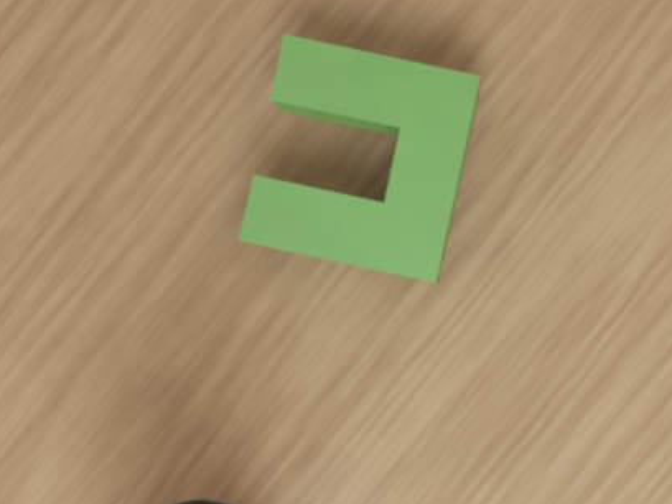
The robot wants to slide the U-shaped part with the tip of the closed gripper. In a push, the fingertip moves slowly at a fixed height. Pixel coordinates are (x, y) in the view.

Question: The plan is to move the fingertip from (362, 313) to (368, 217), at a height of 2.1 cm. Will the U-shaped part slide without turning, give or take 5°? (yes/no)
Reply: yes
